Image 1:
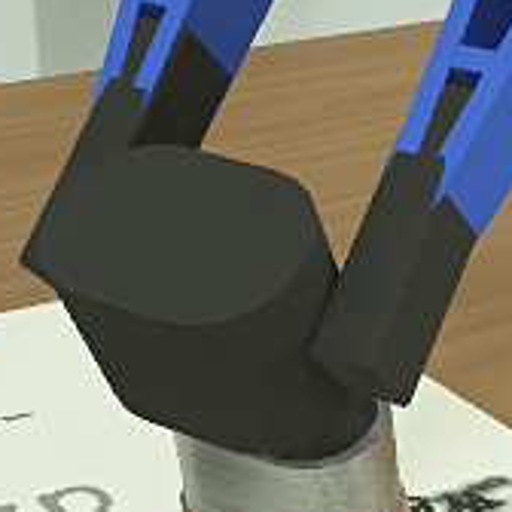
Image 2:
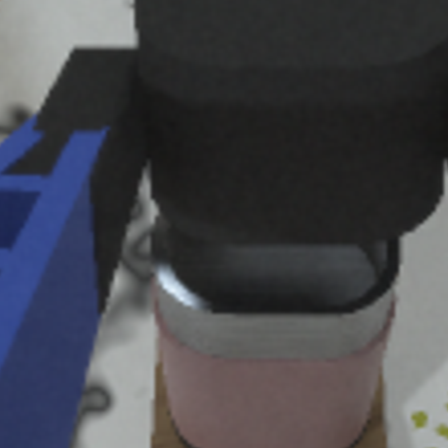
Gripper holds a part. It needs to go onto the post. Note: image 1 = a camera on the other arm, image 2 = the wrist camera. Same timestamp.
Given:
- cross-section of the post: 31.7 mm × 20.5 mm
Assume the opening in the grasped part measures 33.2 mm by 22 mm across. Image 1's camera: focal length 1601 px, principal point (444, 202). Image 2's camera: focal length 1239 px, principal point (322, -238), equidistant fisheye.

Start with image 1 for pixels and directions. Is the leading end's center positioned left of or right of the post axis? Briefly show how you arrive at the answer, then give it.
Leading end at (237, 362), post at (279, 407)
Gap along the axis ≈ 9.8 mm
Pushed straight on, it lands at (247, 421)
Its miss has a component of 33.7 px left
Scale that way ≈ 7.45 px/mm
Offset = 33.7 / 7.45 = 4.5 mm
Answer: left
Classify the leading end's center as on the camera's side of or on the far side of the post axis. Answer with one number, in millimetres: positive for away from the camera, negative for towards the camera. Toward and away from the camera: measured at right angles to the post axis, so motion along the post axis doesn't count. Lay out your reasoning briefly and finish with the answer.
Image 1: leading end at (237, 362), post at (279, 407)
Image 2: leading end at (296, 176), post at (276, 242)
Let g be the gap along the axis, d the offset away from image 1's camera, and s the offset to the right in image 1
s ≈ -4.5 mm
In image 1 it looks 6.7 mm out along the axis: 0.8 g + 0.6 d + 0.01 s = 6.7
In image 2 it looks 8.3 mm out along the axis: 0.45 g - 0.67 d - 0.6 s = 8.3
Solving: g = 9.8 mm, d = -1.8 mm
Answer: -1.8
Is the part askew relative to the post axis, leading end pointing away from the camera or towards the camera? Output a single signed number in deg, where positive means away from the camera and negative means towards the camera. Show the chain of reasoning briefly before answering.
If it were straight, the part would be seen about 55° from end-on
It's seen about 41° from end-on
Its rear end leans 55 - 41 = 14° towards the camera, so its leading end points away from the camera
Answer: +14
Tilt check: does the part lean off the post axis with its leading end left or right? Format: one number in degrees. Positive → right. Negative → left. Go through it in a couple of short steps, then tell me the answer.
Leading end at (237, 362)
20 mm back along its center line: (192, 265)
If it were straight, that would be at (215, 232)
The difference has a component of 27.7 px left
At about 8.15 px/mm, that's 27.7 / 8.15 = 3.4 mm
Its rear end leans asin(3.4 / 20) = 10° that way, so its leading end points right
Answer: +10
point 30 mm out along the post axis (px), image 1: (249, 218)
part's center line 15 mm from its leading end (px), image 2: (296, 81)
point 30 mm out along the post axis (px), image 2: (282, 119)
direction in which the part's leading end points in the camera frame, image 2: [-0.01, 0.92, 0.40]
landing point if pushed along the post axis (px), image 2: (294, 213)
